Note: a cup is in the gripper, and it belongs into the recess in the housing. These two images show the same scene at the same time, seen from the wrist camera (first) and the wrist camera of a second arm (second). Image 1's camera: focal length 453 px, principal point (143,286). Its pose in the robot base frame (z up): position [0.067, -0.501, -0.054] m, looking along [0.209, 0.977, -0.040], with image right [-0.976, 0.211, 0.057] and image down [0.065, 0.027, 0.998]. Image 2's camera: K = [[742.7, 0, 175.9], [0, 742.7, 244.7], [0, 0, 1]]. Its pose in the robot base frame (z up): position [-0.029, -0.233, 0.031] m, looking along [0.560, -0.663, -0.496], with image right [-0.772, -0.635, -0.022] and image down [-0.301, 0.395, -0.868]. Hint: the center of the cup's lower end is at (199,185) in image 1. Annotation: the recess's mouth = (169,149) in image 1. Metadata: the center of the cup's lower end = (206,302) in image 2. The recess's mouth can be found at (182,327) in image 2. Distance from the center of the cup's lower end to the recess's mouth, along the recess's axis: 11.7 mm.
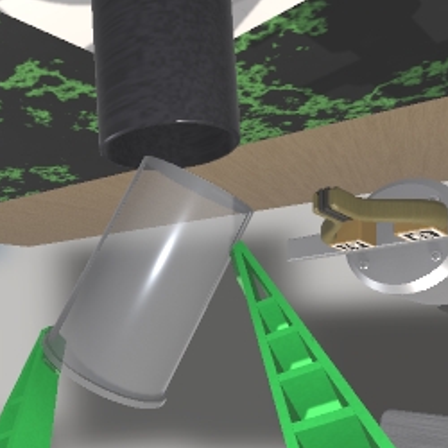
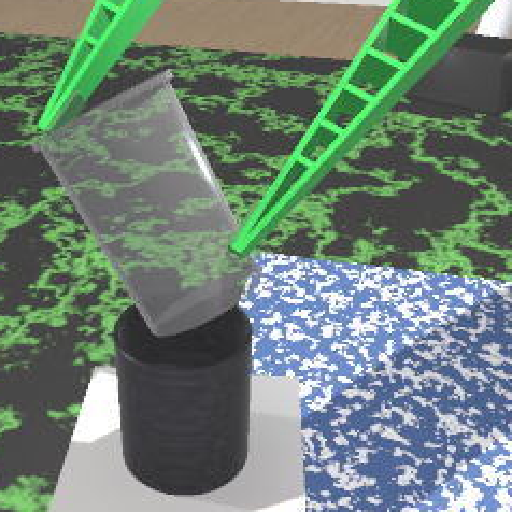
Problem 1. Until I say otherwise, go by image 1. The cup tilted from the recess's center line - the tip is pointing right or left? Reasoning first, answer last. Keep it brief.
Tip at (199,185)
50 mm back along its center line: (121,335)
If it were straight, that would be at (210,360)
The difference has a component of 88.7 px left
At about 3.42 px/mm, that's 88.7 / 3.42 = 25.9 mm
Its rear end leans asin(25.9 / 50) = 31° that way, so its tip points right
Final answer: Right
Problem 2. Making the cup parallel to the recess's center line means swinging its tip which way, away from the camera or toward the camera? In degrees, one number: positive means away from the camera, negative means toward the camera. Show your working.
If it were straight, the cup would be seen about 76° from end-on
It's seen about 84° from end-on
Its rear end leans 84 - 76 = 8° away from the camera, so its tip points toward the camera
Final answer: 8
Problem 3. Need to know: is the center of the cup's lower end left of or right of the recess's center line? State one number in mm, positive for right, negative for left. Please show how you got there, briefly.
Tip at (199,185), recess at (169,149)
Gap along the axis ≈ 11.7 mm
Pushed straight in, it lands at (196,144)
Its miss has a component of 27.3 px right
Scale that way ≈ 3.46 px/mm
Offset = 27.3 / 3.46 = 7.9 mm
Final answer: 7.9
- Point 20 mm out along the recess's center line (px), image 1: (173,217)
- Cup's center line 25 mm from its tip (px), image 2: (164,225)
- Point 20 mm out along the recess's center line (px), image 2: (181,270)
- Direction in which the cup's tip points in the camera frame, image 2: [0.47, 0.87, 0.17]
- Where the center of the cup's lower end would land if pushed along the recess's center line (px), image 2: (206,336)
